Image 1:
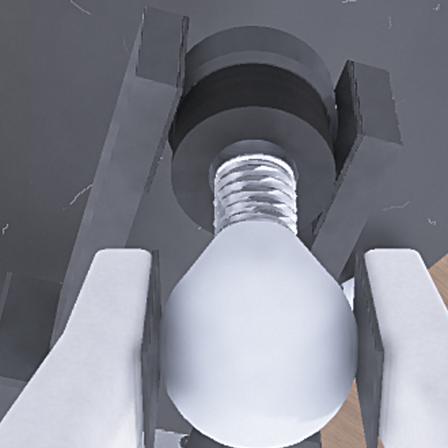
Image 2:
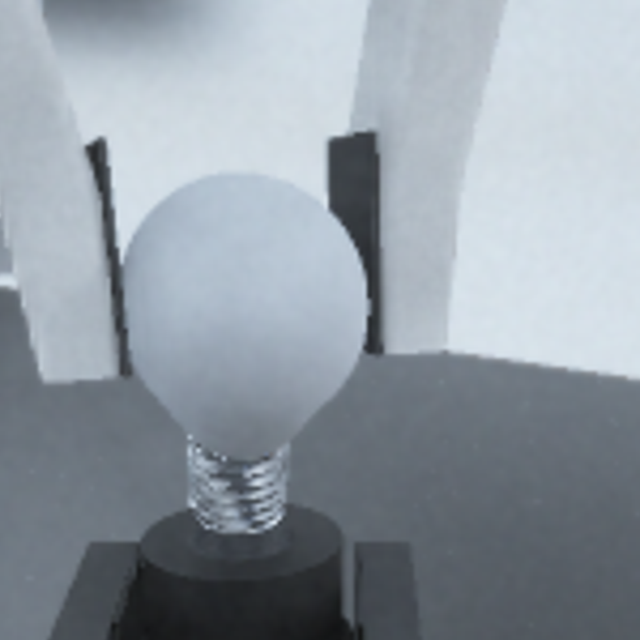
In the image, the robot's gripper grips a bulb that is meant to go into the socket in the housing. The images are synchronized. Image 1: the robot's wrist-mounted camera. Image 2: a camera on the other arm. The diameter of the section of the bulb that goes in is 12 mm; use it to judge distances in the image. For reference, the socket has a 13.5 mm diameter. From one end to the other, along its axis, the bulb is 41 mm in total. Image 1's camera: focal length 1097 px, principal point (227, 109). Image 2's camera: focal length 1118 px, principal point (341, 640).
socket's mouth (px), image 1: (253, 177)
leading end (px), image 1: (254, 175)
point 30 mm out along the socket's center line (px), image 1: (256, 312)
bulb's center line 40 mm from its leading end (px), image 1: (259, 437)
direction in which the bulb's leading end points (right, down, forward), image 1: [0.00, -0.77, 0.64]
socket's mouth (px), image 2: (241, 537)
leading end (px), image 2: (237, 507)
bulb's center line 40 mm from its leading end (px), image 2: (247, 191)
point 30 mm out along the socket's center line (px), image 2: (227, 286)
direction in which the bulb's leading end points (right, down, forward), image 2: [-0.09, 0.68, 0.72]
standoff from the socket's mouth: 3.1 mm
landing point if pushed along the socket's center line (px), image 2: (238, 530)
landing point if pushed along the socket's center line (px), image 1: (254, 164)

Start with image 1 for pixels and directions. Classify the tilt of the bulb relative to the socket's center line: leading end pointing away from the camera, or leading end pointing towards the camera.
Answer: towards

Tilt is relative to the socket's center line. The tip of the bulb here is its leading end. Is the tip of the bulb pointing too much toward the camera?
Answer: Yes

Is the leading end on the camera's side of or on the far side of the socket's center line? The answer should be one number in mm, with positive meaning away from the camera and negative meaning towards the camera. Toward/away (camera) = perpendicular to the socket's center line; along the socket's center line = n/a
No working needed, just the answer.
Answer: -2.4

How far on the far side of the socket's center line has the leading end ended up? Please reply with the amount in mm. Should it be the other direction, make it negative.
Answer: -2.4
